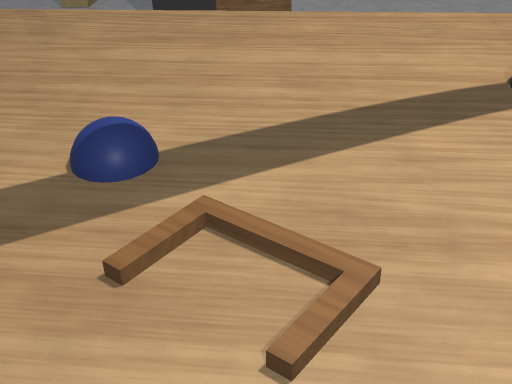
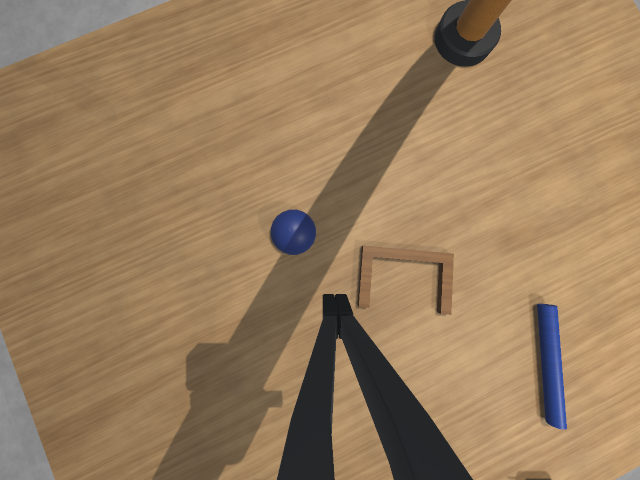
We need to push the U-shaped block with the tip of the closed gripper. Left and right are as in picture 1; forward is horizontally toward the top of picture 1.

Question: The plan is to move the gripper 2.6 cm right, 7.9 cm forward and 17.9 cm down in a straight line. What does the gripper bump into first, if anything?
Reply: The dome
